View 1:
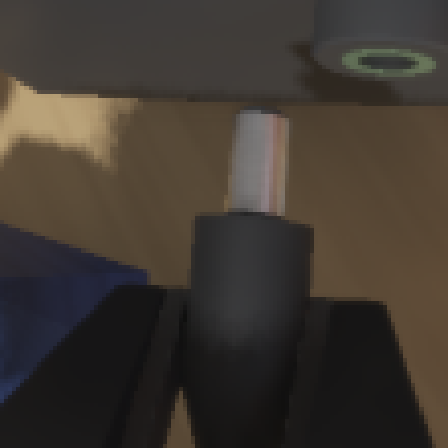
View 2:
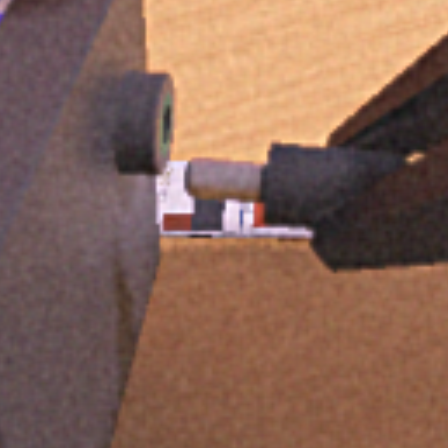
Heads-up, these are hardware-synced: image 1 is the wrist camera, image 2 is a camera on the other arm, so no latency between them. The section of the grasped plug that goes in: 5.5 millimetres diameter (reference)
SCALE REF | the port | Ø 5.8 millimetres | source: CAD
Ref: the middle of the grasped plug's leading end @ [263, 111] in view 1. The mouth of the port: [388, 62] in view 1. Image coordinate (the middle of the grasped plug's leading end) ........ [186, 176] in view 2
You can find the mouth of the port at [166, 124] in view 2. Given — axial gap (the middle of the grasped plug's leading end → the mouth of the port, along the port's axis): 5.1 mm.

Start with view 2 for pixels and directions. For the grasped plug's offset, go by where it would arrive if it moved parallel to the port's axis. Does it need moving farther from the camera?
Yes.
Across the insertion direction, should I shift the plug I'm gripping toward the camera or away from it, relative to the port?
I should shift it away from the camera.
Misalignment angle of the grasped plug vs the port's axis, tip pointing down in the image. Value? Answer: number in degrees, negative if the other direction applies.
0
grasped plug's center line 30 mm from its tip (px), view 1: [241, 423]
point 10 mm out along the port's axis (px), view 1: [384, 164]
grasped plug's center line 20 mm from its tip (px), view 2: [335, 190]
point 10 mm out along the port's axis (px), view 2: [235, 129]
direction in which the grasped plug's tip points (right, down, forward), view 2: [-0.99, -0.10, 0.04]
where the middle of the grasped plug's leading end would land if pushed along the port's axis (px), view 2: [149, 174]
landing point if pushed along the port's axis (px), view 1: [267, 60]
